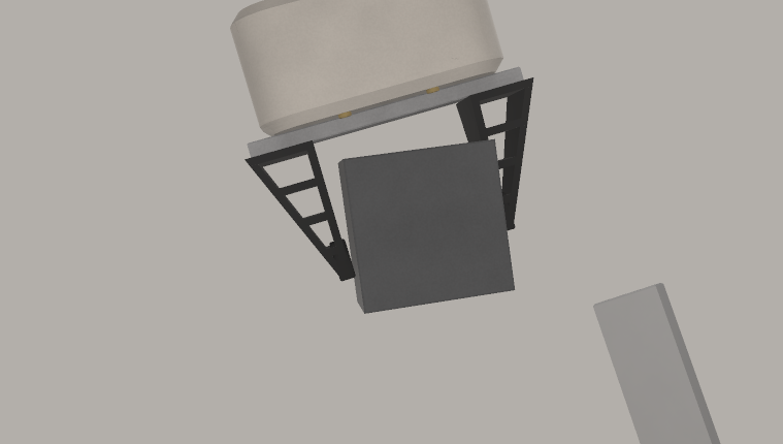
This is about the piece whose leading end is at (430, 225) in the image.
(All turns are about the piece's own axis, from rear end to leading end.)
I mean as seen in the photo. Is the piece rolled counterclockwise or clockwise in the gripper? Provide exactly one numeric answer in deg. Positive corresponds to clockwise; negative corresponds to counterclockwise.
9

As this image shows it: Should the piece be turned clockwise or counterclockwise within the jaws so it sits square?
counterclockwise
